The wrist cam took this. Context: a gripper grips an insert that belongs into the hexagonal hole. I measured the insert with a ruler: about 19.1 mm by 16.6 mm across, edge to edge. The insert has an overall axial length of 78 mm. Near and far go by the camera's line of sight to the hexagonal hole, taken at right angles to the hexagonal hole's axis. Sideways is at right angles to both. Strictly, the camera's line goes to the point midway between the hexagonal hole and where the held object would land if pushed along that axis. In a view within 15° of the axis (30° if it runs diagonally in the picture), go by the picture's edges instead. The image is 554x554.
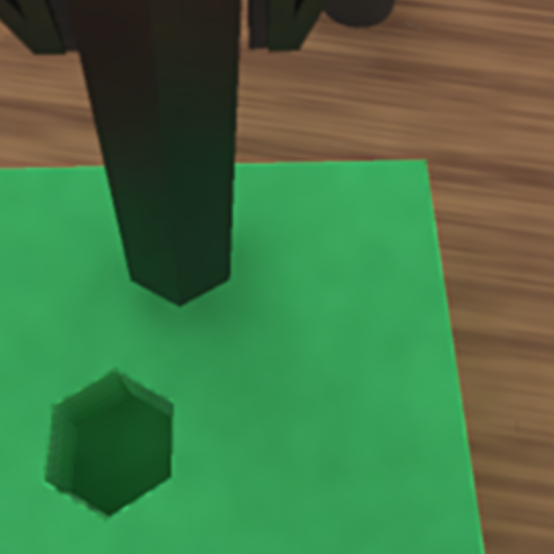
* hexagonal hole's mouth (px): [110, 441]
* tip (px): [181, 254]
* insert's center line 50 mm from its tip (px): [164, 59]
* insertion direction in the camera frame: [-0.02, 0.47, 0.88]
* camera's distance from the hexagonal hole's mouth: 12.7 cm
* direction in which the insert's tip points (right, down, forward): [-0.06, 0.53, 0.84]
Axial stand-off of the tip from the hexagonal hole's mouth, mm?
Hard to tell from nearly end-on: about 0 to 7 mm. A look from the side would help.
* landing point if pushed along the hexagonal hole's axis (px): [183, 262]
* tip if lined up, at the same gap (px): [106, 437]
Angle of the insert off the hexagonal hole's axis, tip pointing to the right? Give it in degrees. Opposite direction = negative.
-4
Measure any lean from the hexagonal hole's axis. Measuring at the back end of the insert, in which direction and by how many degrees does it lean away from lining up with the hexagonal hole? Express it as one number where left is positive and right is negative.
-4°
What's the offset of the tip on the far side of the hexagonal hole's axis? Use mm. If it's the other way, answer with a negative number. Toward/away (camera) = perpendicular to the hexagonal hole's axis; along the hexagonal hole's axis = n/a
21.4
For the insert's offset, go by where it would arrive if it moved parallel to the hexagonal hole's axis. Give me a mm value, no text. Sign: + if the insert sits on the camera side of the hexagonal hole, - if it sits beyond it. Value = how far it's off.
-21.4
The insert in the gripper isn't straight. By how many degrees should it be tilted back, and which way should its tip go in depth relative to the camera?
3°, tip away from the camera
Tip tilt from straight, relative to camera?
3° toward the camera.
